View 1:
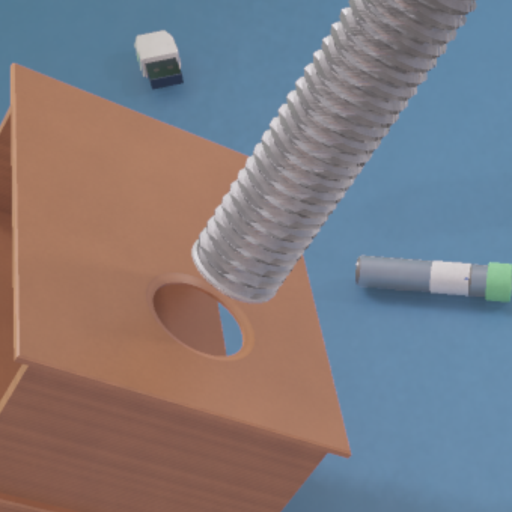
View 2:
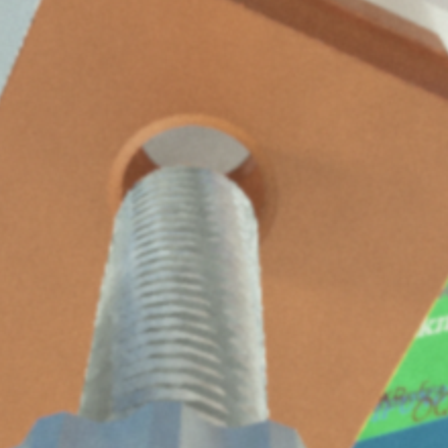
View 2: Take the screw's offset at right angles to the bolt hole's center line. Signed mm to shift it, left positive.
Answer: -0.6 mm
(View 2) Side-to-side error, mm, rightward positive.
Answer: -0.6 mm
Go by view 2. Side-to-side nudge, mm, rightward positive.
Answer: 0.6 mm
